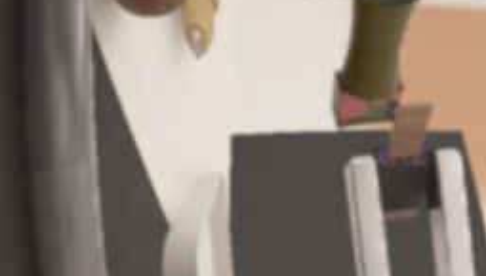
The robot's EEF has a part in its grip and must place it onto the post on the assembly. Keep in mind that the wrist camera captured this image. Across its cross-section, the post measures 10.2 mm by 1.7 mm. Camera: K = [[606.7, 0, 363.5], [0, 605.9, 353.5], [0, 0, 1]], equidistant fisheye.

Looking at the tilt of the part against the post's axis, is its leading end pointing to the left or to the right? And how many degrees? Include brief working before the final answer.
Leading end at (362, 113)
30 mm back along its center line: (376, 42)
If it were straight, that would be at (370, 43)
The difference has a component of 5.4 px to the right
At about 4.36 px/mm, that's 5.4 / 4.36 = 1.2 mm
Its back end leans asin(1.2 / 30) = 2° that way, so its leading end points to the left
So: Left, 2°
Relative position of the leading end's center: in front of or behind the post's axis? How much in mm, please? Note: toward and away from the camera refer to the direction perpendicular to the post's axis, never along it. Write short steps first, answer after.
Leading end at (362, 113), post at (415, 105)
Gap along the axis ≈ 0.5 mm
Pushed straight on, it lands at (362, 114)
Its miss has a component of 18.5 px toward the viewer
Scale that way ≈ 2.89 px/mm
Offset = 18.5 / 2.89 = 6.4 mm
So: In front, 6.4 mm
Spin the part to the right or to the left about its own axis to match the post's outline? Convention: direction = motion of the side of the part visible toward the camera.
Left
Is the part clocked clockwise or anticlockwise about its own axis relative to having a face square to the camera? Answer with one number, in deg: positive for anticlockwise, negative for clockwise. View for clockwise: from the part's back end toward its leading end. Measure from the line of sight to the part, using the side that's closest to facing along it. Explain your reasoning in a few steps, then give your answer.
Across its leading end, its midline runs from (333, 117) to (392, 110)
Square to the camera, that would run from (332, 108) to (392, 119)
So it's rolled about 22° anticlockwise
So: 22
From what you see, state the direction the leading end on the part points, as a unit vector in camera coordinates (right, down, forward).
[-0.10, 0.21, 0.97]
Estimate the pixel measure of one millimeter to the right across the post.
3.6
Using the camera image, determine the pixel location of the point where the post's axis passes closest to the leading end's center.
(415, 104)
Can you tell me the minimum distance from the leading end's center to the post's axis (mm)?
15.1 mm
